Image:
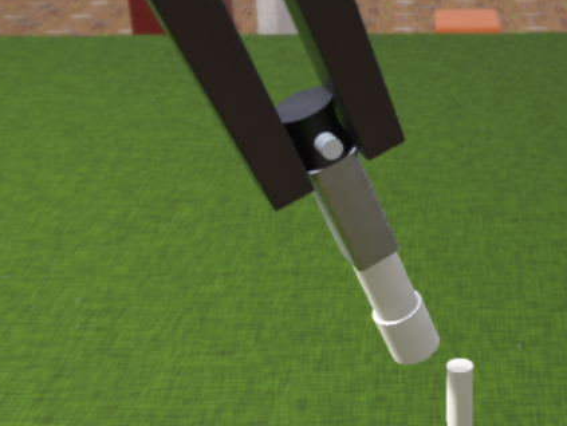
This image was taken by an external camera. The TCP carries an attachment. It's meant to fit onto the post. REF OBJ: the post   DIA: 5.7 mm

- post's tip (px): x=459, y=365
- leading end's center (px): x=416, y=347
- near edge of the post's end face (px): x=460, y=372
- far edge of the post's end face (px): x=459, y=358
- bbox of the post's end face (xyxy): [446, 358, 472, 372]
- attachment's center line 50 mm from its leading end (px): x=326, y=155
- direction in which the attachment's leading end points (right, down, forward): [0.29, 0.78, 0.55]
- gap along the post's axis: 7.0 mm
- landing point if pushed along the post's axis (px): x=417, y=375
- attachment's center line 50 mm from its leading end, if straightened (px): x=410, y=124
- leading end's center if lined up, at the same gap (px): x=459, y=338
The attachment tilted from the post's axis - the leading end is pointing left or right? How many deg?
right, 18°
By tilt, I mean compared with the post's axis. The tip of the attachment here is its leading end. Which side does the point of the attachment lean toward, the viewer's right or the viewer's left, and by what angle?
The viewer's right, 18°
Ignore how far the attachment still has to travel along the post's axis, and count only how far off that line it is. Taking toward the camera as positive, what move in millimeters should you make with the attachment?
-3.6 mm
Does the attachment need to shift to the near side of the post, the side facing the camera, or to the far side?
far
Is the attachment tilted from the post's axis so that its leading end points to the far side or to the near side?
far side
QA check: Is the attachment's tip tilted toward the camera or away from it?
The tip is tilted 10° away from the camera.
